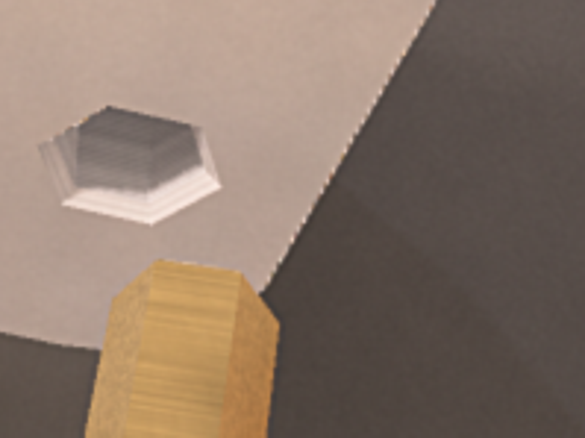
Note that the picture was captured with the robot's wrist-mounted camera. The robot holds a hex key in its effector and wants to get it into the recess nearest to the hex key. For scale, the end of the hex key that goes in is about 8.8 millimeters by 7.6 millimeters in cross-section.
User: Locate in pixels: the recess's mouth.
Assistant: [130, 166]
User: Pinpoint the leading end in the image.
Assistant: [196, 303]
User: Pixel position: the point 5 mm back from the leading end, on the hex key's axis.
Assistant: [183, 384]
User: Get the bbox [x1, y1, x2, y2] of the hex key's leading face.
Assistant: [129, 260, 264, 344]
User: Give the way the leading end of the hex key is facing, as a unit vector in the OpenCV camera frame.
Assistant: [0.16, -0.62, 0.77]
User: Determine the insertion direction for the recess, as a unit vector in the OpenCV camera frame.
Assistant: [0.05, -0.65, 0.76]
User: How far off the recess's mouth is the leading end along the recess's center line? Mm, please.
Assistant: 10.5 mm
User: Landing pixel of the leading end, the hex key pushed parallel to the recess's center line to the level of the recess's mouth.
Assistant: [200, 142]
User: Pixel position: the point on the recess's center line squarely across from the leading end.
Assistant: [121, 326]
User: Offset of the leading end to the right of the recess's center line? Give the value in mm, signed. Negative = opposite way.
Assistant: 3.9
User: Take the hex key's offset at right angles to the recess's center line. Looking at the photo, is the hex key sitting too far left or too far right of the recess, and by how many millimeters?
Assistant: Too far right, 3.9 mm
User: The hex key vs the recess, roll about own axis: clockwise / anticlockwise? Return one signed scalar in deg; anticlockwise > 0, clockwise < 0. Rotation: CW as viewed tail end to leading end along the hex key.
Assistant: 16
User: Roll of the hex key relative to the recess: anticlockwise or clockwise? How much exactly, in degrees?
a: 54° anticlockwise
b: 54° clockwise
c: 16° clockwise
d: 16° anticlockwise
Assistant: d
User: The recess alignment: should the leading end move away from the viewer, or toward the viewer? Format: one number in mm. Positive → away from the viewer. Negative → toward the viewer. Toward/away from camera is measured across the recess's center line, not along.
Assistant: 2.4
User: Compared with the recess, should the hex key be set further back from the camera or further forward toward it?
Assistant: Further back
